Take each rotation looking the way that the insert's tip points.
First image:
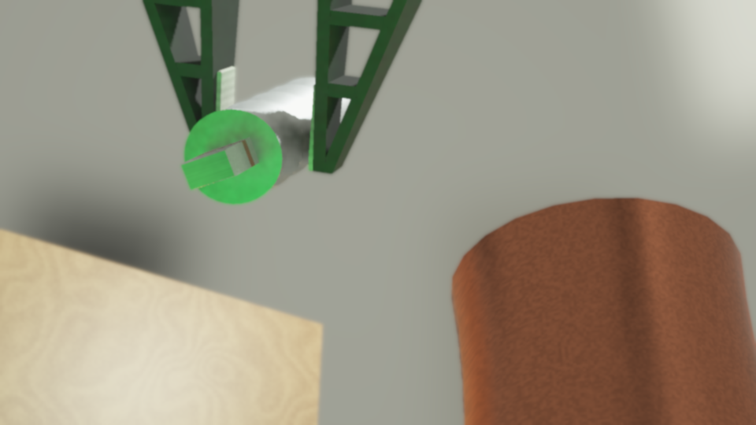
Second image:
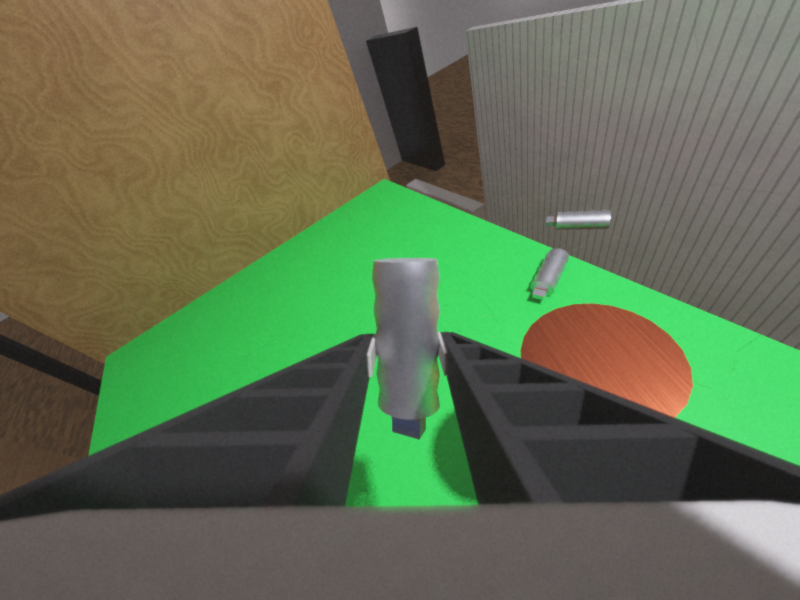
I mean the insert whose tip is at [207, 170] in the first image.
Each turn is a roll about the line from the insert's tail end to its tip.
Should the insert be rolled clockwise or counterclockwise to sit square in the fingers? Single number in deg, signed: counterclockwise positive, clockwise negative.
26
